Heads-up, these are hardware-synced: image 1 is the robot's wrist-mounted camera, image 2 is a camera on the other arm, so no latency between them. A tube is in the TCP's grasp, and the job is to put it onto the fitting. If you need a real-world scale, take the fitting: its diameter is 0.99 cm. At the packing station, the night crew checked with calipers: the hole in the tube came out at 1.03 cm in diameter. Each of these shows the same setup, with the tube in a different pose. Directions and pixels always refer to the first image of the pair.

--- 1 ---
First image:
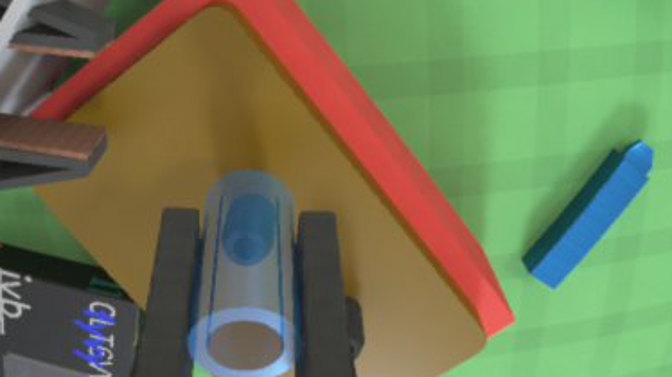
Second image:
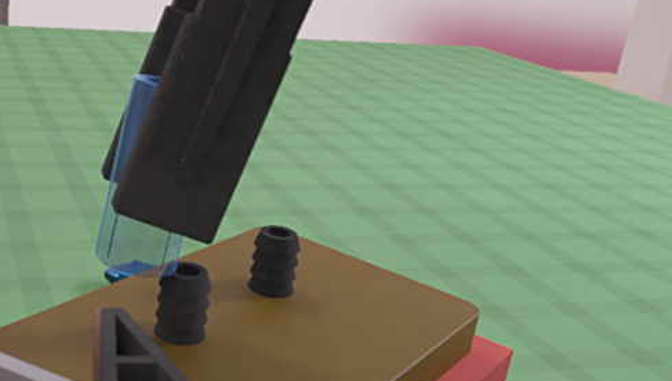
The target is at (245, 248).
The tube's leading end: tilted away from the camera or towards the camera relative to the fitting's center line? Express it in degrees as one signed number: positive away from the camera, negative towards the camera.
-8
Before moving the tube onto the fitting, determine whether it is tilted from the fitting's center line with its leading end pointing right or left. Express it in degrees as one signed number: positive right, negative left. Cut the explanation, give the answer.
-5
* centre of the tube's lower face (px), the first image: (249, 204)
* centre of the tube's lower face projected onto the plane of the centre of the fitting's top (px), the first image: (249, 201)

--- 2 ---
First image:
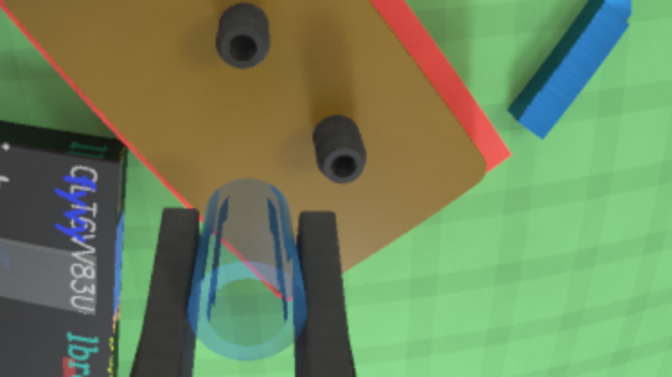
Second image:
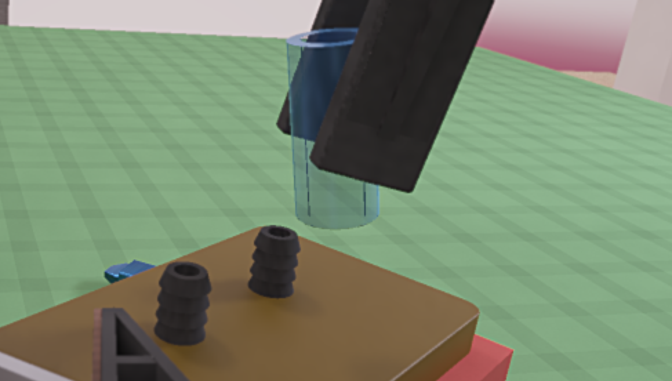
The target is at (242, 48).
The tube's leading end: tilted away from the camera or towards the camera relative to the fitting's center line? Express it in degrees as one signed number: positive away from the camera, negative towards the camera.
11
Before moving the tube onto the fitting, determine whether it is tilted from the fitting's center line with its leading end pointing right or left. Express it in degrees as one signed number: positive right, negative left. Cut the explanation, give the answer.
0
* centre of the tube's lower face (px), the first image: (247, 217)
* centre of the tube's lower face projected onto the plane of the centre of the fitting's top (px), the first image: (248, 184)

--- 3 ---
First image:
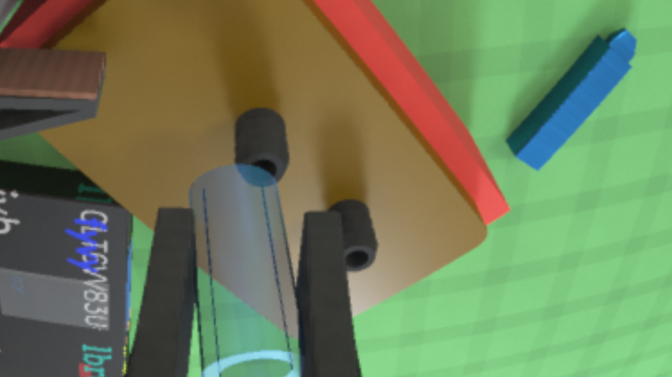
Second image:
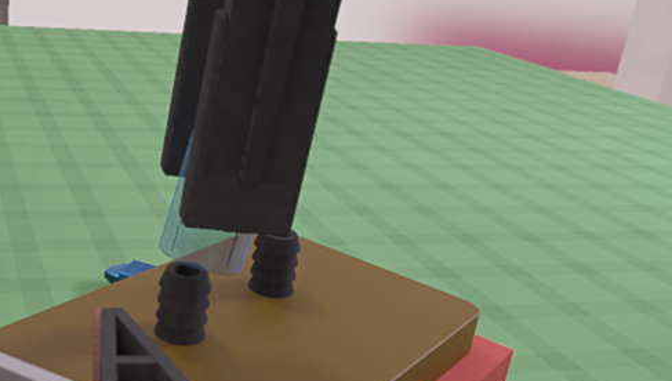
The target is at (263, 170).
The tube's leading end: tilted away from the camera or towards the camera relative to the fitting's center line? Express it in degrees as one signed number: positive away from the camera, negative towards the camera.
-12
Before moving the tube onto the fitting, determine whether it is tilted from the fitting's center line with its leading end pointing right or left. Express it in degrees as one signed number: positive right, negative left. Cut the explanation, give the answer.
-5
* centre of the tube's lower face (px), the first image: (233, 192)
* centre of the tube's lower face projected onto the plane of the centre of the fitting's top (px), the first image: (232, 173)

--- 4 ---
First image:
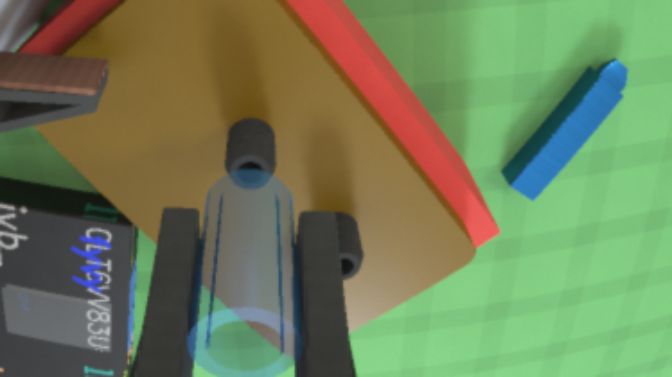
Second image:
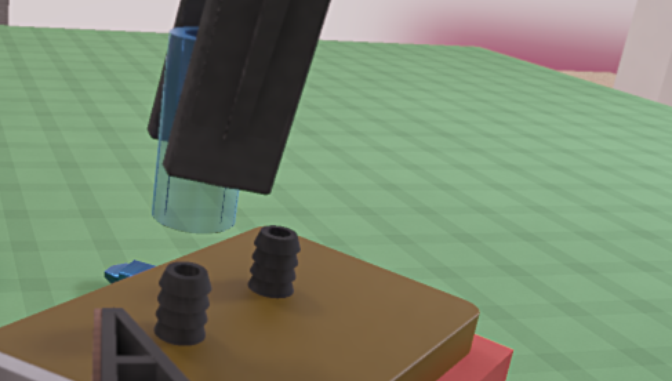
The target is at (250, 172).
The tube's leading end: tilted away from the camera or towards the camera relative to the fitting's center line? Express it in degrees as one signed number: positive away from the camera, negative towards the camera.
0
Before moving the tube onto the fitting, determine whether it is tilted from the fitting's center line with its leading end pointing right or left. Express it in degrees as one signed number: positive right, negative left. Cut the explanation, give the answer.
0
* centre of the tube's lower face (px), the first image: (249, 204)
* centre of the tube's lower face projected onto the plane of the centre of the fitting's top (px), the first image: (250, 172)

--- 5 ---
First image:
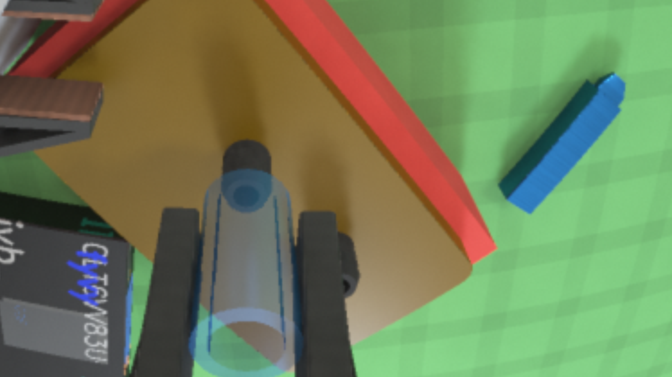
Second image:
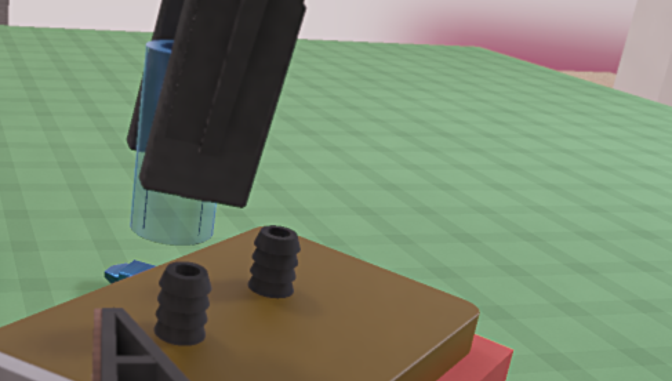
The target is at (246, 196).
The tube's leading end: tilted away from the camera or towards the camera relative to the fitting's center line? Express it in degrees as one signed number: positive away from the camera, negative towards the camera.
0
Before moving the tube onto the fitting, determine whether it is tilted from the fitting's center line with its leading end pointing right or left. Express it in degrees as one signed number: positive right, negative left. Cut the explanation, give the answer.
-1
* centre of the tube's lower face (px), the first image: (247, 204)
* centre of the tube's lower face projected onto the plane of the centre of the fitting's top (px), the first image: (247, 179)

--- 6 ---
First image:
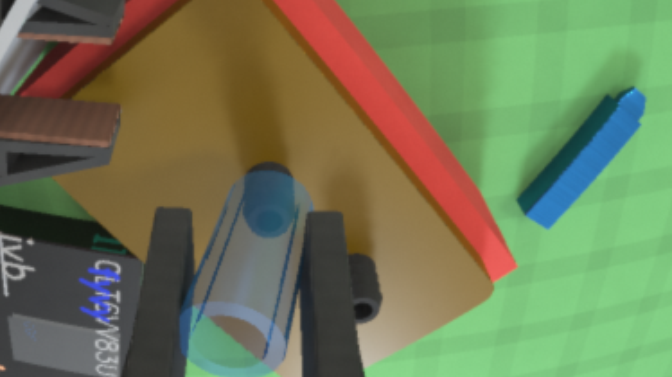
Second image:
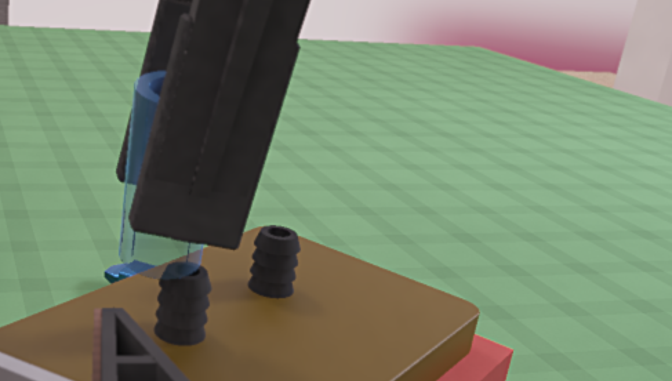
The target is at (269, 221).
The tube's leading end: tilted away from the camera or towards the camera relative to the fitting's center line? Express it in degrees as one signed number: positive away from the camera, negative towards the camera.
1
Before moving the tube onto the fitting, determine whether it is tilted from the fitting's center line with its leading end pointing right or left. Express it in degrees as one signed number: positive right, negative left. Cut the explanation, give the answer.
10
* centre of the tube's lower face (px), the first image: (270, 206)
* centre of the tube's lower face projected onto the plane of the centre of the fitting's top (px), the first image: (269, 197)
